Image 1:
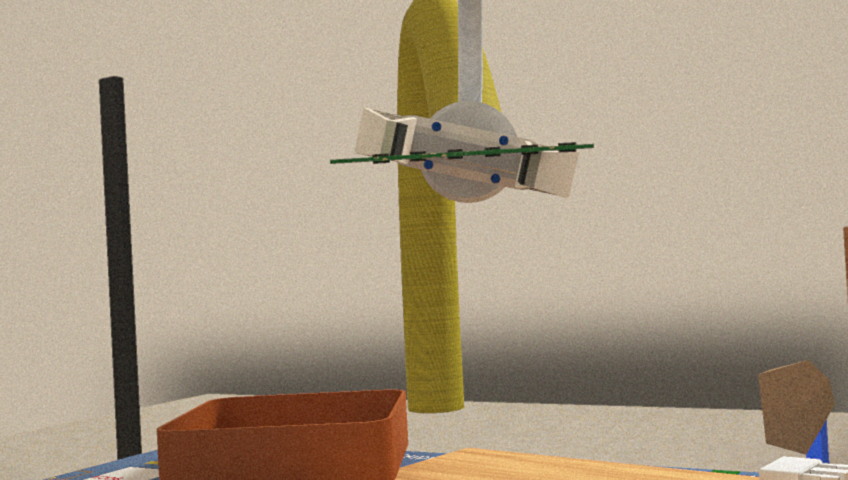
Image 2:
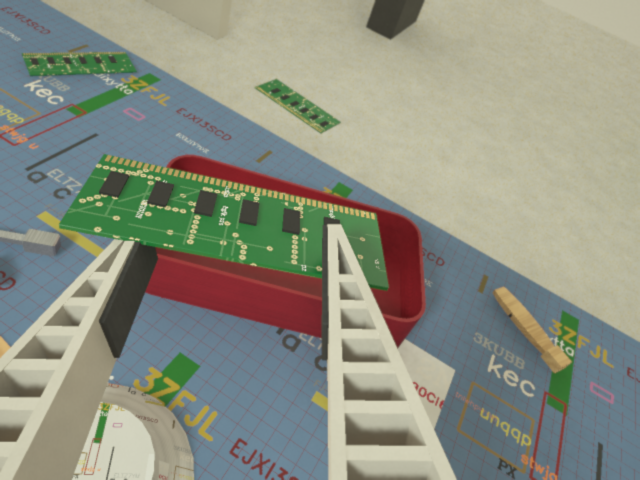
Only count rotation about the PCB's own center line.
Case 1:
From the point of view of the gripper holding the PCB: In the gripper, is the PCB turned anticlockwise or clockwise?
clockwise
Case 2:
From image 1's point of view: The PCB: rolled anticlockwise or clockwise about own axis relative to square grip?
anticlockwise
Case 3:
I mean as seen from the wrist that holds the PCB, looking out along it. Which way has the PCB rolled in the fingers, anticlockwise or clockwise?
clockwise
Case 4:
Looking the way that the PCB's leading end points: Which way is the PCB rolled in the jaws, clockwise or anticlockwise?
clockwise
